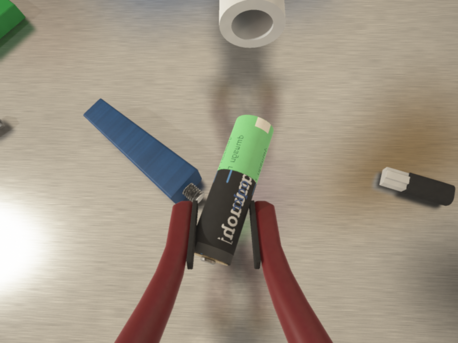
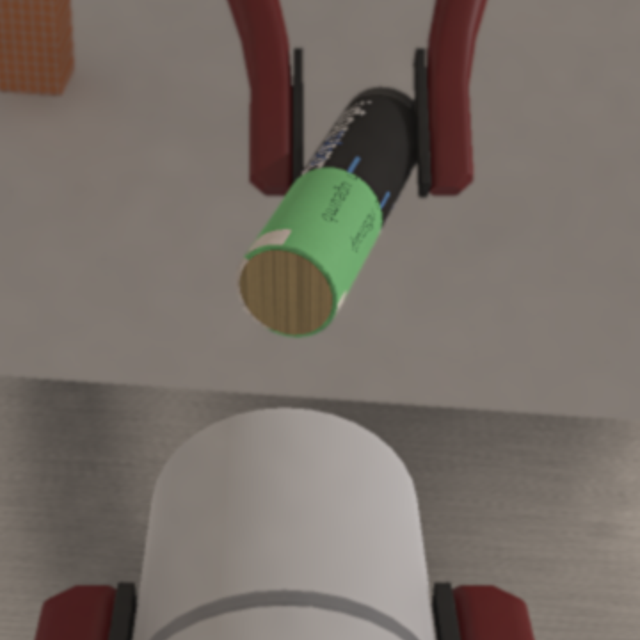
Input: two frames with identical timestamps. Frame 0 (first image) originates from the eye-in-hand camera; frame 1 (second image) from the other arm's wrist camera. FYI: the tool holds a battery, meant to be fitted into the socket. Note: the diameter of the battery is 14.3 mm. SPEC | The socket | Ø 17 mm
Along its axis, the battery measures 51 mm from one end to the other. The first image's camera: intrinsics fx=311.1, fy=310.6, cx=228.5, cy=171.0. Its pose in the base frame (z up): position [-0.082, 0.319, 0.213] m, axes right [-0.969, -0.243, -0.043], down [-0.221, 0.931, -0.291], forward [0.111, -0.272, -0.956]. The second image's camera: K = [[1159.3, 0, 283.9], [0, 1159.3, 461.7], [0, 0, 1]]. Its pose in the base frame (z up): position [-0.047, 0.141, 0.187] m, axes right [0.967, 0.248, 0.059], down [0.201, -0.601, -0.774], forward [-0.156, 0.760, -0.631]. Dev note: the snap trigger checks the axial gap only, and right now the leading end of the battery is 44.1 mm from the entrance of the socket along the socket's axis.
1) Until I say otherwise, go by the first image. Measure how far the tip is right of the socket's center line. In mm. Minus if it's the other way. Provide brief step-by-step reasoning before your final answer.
Tip at (255, 125), socket at (252, 25)
Gap along the axis ≈ 44.1 mm
Pushed straight in, it lands at (252, 26)
Its miss has a component of 0.2 px left
Scale that way ≈ 2.47 px/mm
Offset = 0.2 / 2.47 = 0.1 mm
Answer: -0.1
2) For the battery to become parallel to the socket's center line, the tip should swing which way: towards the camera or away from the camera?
towards
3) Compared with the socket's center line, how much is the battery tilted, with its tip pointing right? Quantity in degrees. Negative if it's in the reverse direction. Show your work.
Tip at (255, 125)
50 mm back along its center line: (208, 258)
If it were straight, that would be at (259, 267)
The difference has a component of 49.6 px left
At about 3.13 px/mm, that's 49.6 / 3.13 = 15.8 mm
Its tail end leans asin(15.8 / 50) = 18° that way, so its tip points right
Answer: 18
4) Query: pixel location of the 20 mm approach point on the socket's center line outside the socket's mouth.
(253, 68)
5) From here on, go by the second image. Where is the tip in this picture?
(285, 293)
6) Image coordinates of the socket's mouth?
(284, 515)
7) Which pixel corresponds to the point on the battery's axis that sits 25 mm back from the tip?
(340, 202)
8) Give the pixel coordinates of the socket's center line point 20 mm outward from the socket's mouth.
(284, 400)
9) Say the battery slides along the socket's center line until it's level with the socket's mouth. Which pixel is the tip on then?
(285, 515)
